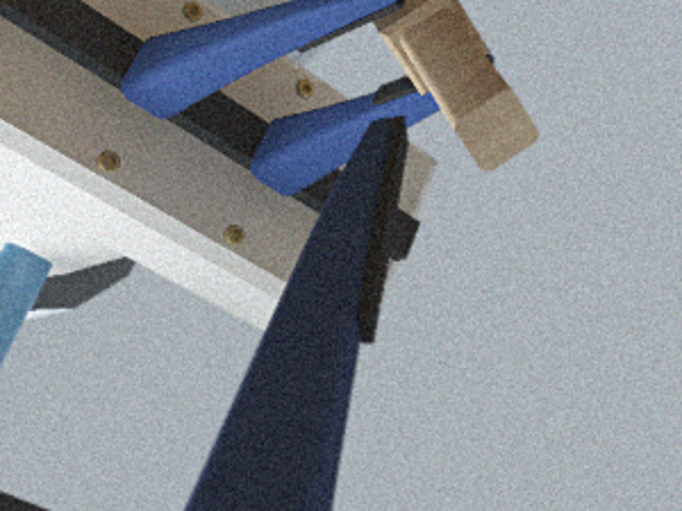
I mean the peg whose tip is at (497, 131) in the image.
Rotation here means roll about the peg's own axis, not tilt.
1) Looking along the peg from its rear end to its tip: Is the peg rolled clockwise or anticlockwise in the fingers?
anticlockwise
